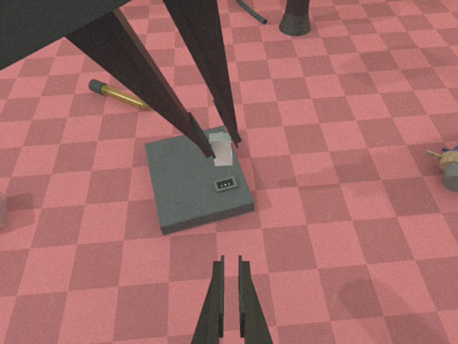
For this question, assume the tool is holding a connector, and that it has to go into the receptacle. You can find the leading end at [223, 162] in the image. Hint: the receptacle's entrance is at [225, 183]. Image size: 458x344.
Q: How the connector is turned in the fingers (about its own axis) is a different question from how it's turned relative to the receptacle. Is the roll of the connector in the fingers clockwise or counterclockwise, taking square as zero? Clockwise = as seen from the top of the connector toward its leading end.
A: Clockwise
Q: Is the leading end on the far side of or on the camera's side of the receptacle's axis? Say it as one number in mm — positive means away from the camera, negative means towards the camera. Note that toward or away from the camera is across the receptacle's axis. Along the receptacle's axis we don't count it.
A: 0
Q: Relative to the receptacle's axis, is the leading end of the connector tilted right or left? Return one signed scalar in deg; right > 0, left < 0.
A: 2.6
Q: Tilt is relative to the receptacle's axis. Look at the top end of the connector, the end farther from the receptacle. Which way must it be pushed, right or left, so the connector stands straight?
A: Right
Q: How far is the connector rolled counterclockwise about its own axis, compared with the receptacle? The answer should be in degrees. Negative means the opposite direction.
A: -15.8
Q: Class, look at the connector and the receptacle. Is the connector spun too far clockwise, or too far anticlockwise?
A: clockwise
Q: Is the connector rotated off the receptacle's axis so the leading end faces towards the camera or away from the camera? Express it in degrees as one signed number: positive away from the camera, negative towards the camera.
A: 2.2
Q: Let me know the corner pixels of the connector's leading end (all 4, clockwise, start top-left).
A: [215, 159], [232, 158], [232, 165], [215, 166]
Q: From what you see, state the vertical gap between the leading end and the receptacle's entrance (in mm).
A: 22
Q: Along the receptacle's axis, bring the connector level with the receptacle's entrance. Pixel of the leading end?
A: [225, 183]
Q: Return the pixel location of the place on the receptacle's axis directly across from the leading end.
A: [224, 162]
